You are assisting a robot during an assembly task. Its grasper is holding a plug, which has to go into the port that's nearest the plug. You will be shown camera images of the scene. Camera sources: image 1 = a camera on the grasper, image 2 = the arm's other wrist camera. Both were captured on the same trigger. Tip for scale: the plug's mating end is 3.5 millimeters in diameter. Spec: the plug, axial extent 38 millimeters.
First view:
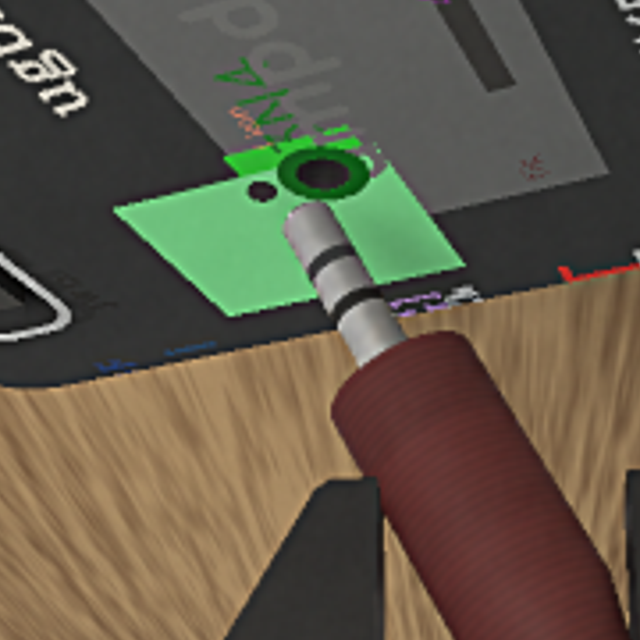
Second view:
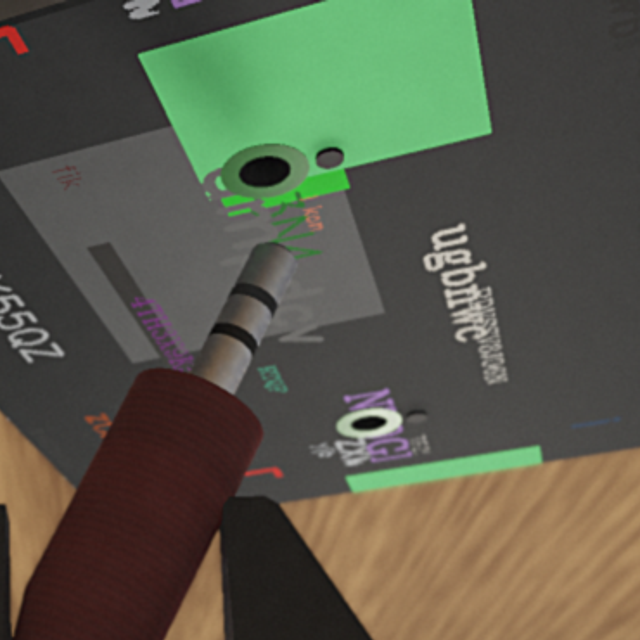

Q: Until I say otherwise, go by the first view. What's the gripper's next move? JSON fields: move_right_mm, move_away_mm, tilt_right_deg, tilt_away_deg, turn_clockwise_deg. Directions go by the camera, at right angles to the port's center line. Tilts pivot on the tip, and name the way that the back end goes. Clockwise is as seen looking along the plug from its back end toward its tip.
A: {"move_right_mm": 1.3, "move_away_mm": 2.8, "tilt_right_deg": -27, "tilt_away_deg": 5, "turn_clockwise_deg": 0}
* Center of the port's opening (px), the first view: [323, 174]
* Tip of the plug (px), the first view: [303, 214]
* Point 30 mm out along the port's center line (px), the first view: [314, 594]
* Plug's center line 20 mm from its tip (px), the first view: [447, 460]
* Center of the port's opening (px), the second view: [264, 171]
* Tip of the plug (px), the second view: [277, 253]
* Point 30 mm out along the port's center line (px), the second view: [297, 561]
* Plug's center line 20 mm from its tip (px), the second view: [161, 481]
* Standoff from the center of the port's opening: 5.0 mm
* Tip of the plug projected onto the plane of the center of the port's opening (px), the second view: [272, 195]
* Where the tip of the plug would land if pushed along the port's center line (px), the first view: [305, 149]
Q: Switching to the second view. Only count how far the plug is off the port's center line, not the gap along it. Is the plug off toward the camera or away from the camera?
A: away from the camera
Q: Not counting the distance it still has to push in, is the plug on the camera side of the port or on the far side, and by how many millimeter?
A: On the far side, 3.0 mm.
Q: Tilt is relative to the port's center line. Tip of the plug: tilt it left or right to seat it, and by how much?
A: Left by 27°
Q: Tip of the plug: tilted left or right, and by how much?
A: Right by 27°
